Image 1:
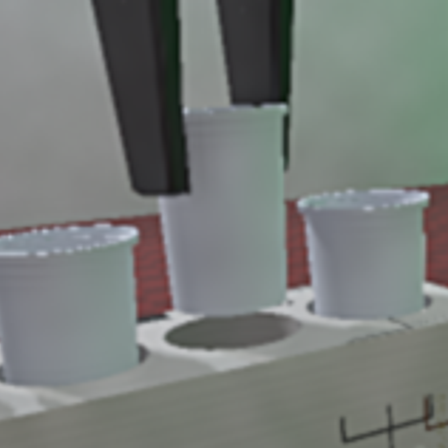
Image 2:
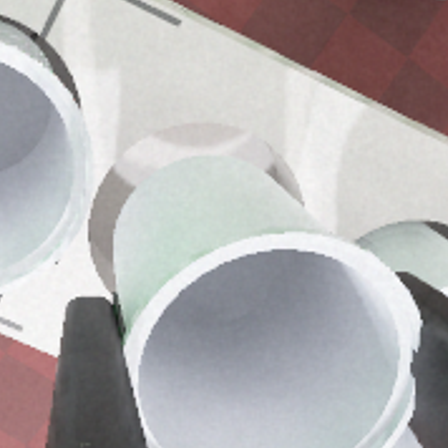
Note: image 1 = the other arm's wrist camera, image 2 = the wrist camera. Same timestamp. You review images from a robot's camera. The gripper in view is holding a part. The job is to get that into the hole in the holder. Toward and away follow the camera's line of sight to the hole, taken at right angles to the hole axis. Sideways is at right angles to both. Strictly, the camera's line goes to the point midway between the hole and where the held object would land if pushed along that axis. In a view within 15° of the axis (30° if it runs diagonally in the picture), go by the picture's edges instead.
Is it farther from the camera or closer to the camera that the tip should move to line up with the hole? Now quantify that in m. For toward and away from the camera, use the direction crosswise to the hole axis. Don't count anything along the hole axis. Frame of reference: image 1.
0.0000 m
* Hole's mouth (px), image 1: [233, 329]
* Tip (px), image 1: [231, 301]
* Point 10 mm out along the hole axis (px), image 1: [230, 291]
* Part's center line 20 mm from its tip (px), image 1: [224, 223]
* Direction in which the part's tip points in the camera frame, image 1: [0.06, 0.98, 0.17]
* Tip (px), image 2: [205, 244]
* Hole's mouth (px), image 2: [198, 229]
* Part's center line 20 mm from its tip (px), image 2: [229, 291]
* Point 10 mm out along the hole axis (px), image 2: [208, 249]
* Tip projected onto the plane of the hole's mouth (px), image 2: [198, 229]
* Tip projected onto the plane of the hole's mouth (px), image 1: [233, 329]
